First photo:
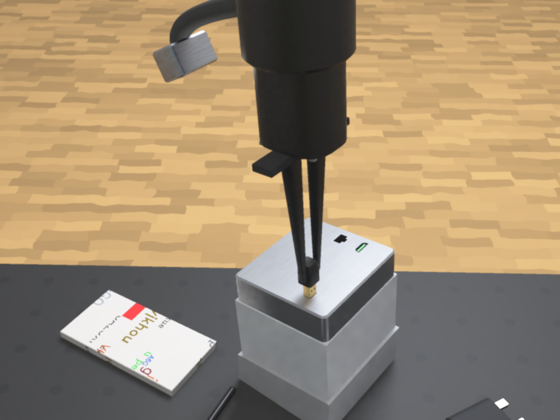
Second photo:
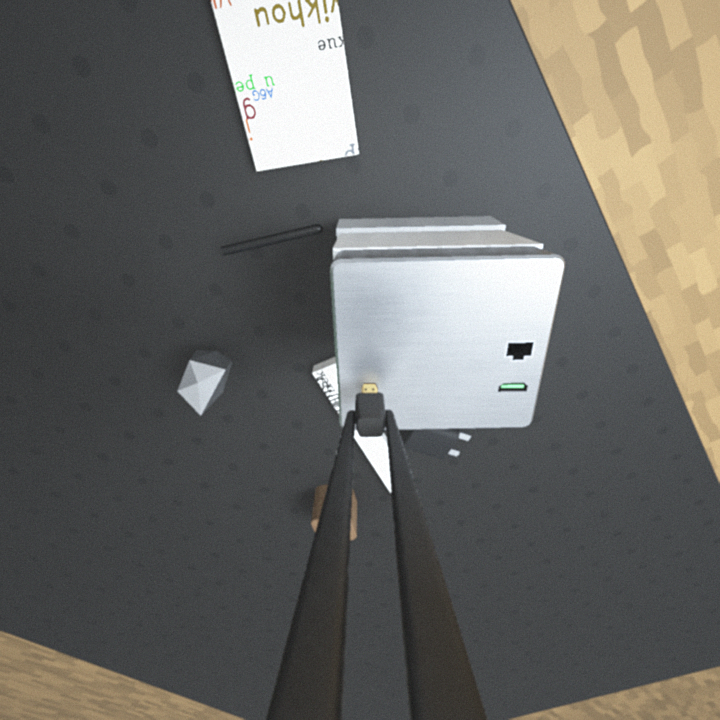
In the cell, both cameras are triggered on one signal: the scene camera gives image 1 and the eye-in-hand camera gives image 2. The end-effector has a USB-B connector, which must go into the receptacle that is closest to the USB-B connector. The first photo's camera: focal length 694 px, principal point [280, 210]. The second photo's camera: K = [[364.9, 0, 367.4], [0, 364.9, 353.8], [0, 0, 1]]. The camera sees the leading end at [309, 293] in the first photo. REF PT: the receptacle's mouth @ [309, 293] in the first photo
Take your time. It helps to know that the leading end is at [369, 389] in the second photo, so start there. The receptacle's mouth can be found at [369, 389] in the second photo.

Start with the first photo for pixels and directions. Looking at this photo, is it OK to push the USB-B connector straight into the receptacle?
Yes. It's lined up and straight, so guide it straight in.
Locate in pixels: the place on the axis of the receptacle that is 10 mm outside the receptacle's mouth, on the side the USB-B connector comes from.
[309, 283]
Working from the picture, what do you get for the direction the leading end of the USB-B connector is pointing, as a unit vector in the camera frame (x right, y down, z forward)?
[0.06, 0.83, 0.55]
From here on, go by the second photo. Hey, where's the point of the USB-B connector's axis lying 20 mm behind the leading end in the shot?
[370, 413]
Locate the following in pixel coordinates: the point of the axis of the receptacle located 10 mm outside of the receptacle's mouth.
[369, 400]
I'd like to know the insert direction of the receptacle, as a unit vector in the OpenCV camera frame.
[-0.01, -0.43, 0.90]
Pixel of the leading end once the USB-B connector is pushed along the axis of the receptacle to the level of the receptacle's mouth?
[369, 389]
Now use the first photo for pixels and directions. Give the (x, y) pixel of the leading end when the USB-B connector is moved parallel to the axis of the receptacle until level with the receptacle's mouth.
[309, 294]
